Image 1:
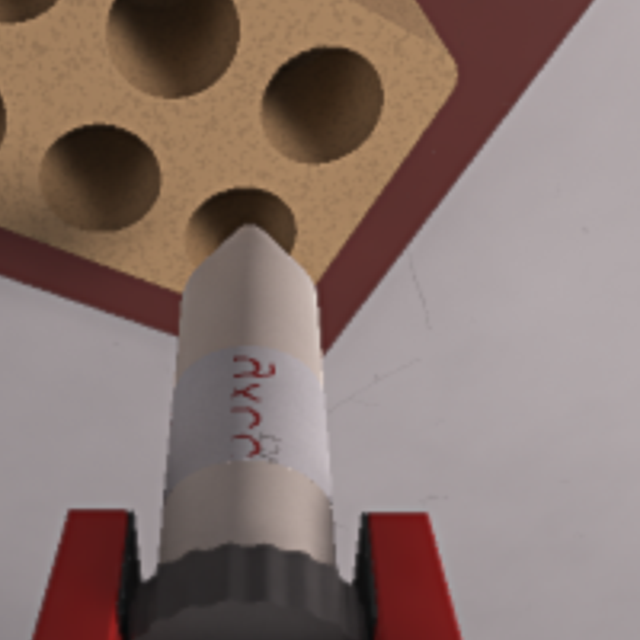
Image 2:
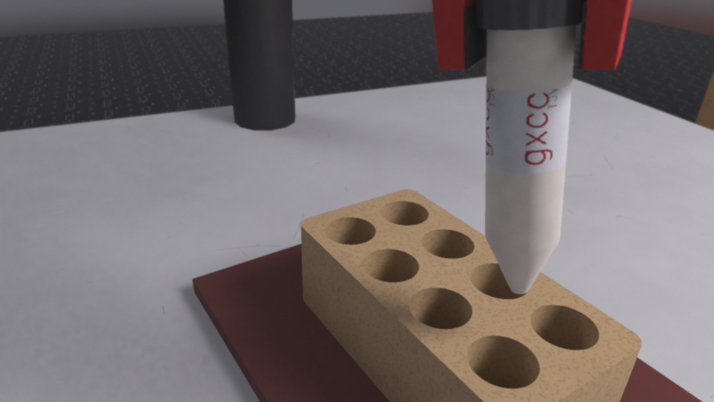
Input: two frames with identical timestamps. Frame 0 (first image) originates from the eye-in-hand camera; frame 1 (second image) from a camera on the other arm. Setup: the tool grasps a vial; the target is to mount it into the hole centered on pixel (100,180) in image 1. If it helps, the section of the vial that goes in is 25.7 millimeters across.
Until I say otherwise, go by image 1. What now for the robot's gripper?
Tilt the vial's rear end 8 degrees right and 2 degrees away from the camera, pivoting on its tip. Move the vial 29.4 mm left and 5.0 mm toward the camera. Then push it straight in.
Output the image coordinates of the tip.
(249, 238)
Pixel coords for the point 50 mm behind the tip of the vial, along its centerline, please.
(248, 399)
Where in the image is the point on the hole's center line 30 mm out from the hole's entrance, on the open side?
(105, 260)
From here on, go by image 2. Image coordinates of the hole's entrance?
(440, 307)
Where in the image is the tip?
(519, 289)
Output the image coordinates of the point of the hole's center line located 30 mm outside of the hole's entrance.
(448, 248)
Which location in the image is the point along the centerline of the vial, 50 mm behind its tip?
(524, 164)
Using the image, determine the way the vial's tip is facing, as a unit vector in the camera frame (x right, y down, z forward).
[0.09, 0.91, 0.41]
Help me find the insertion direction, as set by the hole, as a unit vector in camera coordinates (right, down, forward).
[-0.02, 0.87, 0.49]
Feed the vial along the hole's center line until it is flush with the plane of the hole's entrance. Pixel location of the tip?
(509, 334)
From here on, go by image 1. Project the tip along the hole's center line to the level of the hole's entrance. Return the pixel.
(235, 180)
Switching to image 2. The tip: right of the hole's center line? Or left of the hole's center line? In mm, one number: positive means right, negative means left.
28.8
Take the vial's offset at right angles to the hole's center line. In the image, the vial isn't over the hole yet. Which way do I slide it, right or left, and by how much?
Left, 28.8 mm
